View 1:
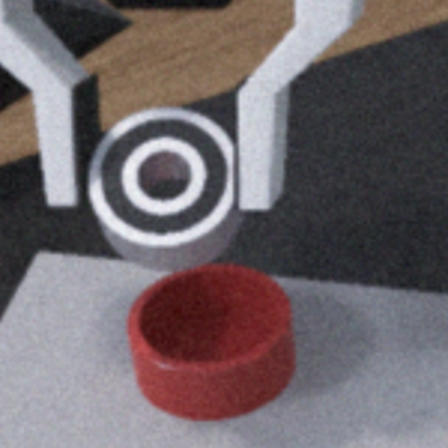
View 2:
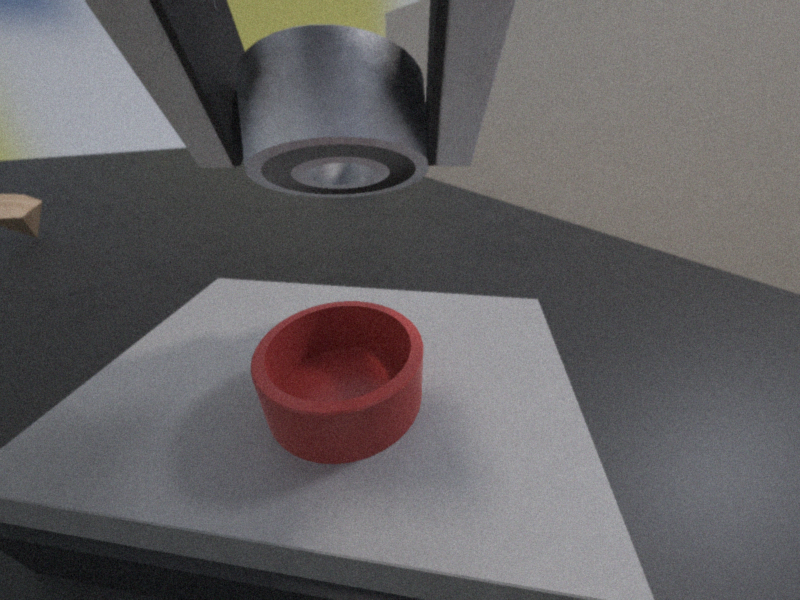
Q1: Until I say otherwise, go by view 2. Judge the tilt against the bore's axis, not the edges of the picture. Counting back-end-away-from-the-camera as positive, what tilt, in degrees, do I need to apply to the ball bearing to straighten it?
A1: -29 degrees

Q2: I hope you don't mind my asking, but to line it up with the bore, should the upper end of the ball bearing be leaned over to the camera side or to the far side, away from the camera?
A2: Camera side

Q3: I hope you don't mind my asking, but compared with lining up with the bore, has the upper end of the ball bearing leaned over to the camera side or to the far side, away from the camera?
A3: Far side

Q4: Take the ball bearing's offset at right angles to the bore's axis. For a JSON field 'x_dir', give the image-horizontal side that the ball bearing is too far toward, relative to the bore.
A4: right

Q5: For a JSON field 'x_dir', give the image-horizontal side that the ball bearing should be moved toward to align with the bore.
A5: left

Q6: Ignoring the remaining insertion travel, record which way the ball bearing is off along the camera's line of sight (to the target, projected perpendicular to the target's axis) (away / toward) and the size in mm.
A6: Away, 3.8 mm

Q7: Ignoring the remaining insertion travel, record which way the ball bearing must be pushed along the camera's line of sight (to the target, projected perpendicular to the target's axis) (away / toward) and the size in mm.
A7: Toward, 3.8 mm

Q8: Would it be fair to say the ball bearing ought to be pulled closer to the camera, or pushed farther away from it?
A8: pulled

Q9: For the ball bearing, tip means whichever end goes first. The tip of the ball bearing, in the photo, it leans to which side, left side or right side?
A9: left

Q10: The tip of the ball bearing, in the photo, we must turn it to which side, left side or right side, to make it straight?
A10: right
